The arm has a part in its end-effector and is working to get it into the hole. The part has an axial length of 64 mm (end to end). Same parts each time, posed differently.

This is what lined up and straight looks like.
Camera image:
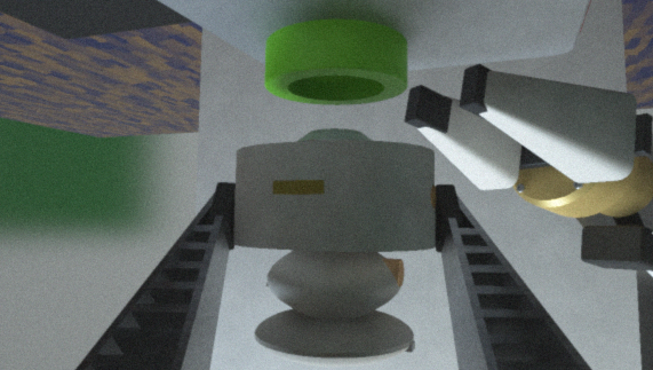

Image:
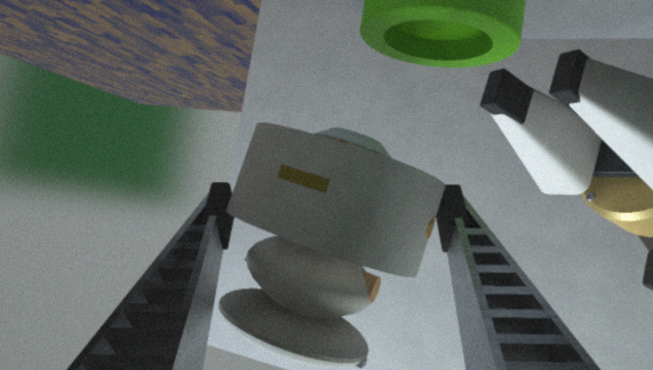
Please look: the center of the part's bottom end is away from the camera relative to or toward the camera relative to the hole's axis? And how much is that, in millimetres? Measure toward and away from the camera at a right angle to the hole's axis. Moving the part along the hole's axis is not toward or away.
12 mm away
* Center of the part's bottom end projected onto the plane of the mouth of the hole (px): x=370, y=49

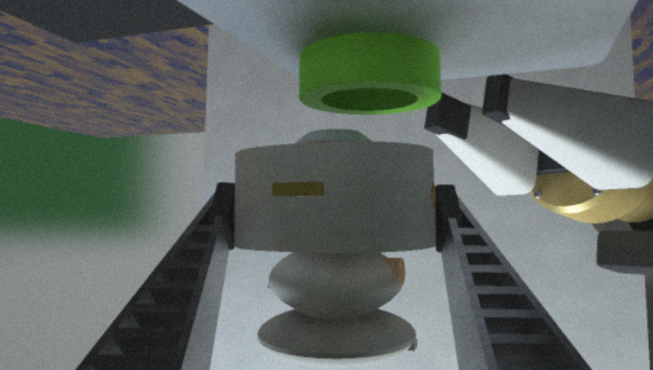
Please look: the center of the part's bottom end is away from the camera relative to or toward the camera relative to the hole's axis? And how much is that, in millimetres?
2 mm toward
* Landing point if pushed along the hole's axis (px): x=334, y=99

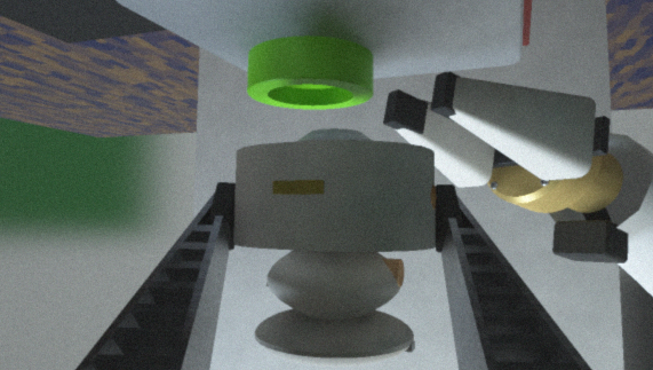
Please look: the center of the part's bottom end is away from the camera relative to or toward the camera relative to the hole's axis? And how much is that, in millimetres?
19 mm toward
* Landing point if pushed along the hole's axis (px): x=336, y=81

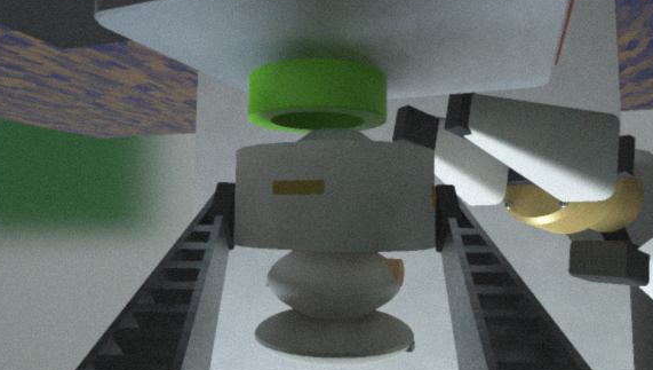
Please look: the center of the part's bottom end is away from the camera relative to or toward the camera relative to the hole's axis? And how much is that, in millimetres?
5 mm toward
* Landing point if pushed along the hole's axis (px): x=335, y=119

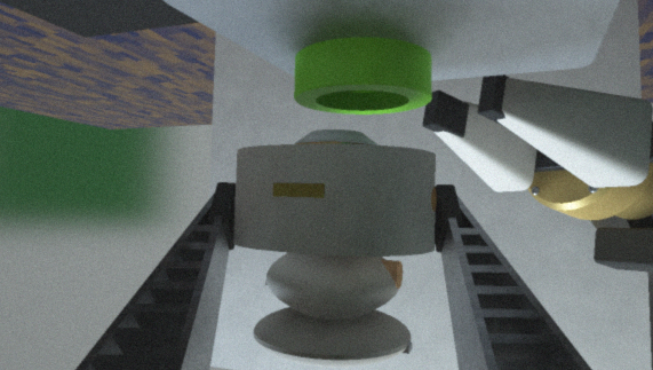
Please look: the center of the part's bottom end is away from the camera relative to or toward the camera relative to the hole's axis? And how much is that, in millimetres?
7 mm toward
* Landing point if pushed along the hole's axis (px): x=337, y=95

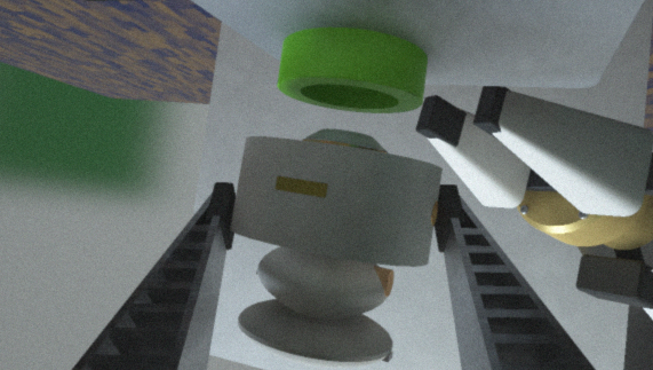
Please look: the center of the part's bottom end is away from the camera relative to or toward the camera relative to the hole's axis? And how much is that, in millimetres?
2 mm away
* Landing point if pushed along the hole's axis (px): x=351, y=99

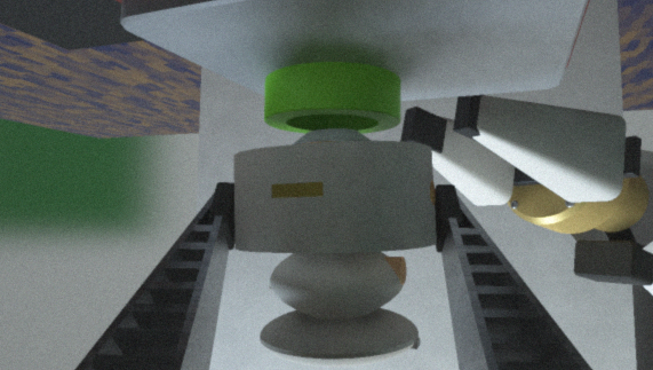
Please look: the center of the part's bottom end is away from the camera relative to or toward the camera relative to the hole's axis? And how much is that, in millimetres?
8 mm toward
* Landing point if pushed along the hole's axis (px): x=332, y=118
